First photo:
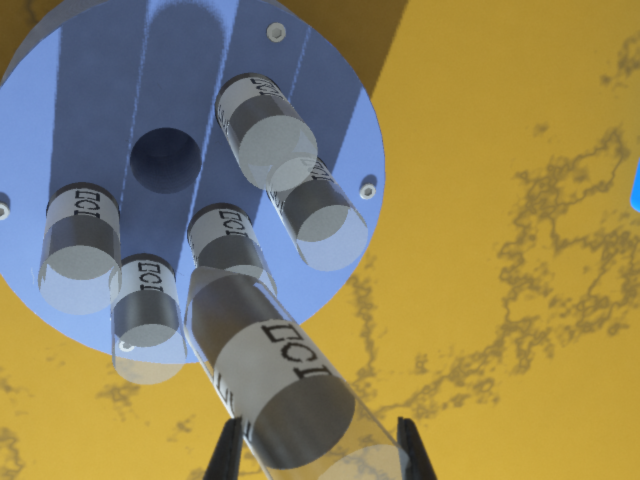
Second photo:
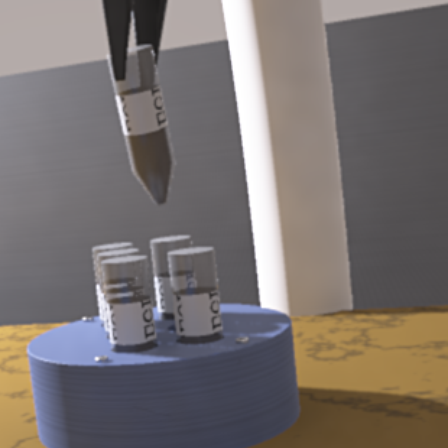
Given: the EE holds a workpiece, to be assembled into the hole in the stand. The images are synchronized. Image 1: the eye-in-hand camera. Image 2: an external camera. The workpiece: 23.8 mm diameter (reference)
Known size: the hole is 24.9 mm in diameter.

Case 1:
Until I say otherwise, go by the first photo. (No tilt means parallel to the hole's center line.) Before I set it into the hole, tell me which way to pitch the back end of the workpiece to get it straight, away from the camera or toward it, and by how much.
Toward the camera by 3°

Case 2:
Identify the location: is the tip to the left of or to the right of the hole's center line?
Right

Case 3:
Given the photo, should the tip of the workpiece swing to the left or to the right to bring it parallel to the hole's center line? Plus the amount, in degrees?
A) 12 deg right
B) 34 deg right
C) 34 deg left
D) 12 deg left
A

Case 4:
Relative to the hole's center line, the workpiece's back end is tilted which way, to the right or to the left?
Right

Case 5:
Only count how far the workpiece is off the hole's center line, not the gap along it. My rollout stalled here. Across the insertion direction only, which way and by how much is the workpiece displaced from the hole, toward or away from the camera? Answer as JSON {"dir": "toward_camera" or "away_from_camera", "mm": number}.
{"dir": "away_from_camera", "mm": 7.2}
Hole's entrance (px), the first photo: [166, 161]
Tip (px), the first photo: [200, 275]
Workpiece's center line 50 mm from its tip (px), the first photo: [276, 383]
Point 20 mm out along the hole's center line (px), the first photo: [171, 183]
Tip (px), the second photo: [161, 204]
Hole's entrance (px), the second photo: [188, 326]
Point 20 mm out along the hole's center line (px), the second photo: [185, 291]
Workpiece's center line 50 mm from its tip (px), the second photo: [143, 115]
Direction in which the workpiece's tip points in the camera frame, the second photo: [0.23, 0.92, 0.31]
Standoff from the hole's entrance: 70.0 mm
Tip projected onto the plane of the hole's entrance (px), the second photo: [175, 327]
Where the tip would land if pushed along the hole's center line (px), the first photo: [177, 178]
